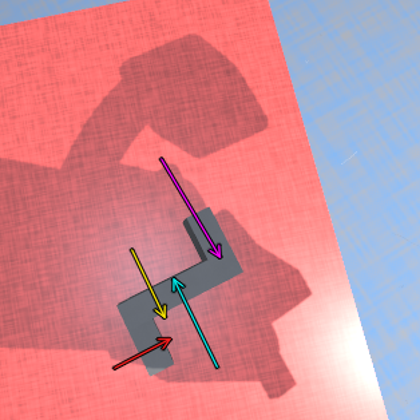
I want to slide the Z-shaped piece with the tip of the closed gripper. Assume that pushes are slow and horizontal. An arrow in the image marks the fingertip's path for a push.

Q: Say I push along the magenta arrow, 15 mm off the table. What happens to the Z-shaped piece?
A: It slides, and turns clockwise by about 35° (seen from above).
